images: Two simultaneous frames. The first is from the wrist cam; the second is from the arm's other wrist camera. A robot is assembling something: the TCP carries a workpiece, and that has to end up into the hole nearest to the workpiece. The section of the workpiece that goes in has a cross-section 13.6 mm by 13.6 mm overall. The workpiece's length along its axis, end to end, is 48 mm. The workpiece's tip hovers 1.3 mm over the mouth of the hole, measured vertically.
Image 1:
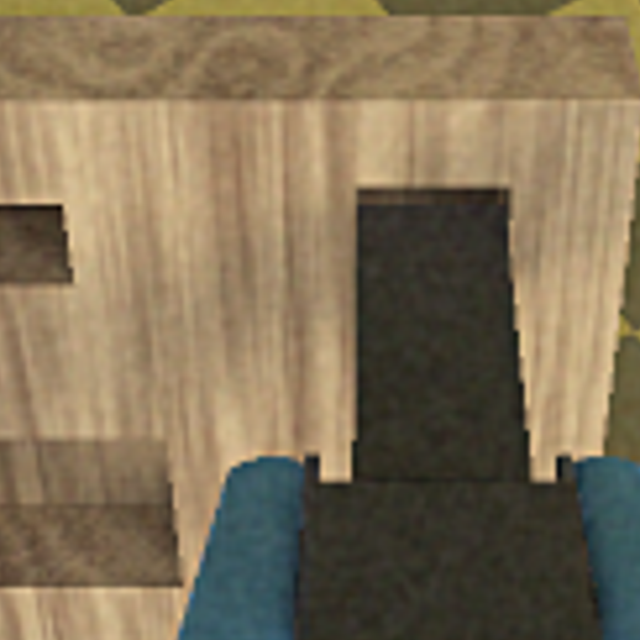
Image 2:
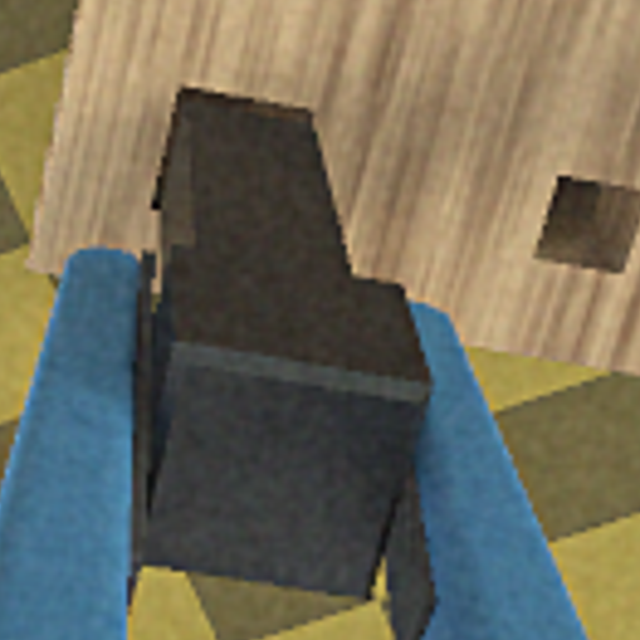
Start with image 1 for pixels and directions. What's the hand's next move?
It's lined up and straight, so guide it straight in.
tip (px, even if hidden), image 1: [428, 253]
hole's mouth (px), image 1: [431, 245]
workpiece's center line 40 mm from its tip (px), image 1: [444, 635]
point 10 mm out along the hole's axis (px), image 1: [435, 322]
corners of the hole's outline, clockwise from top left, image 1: [354, 187], [512, 186], [504, 301], [355, 301]
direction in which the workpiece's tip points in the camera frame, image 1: [0.00, -0.56, 0.83]
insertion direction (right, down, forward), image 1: [0.00, -0.55, 0.83]
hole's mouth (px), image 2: [232, 160]
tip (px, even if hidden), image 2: [235, 168]
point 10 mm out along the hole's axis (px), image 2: [238, 208]
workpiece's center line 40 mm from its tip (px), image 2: [267, 413]
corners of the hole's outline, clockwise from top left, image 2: [178, 84], [316, 110], [284, 233], [149, 209]
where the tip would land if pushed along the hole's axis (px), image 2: [234, 162]
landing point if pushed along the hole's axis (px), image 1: [428, 244]
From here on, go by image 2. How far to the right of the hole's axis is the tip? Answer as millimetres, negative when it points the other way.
0
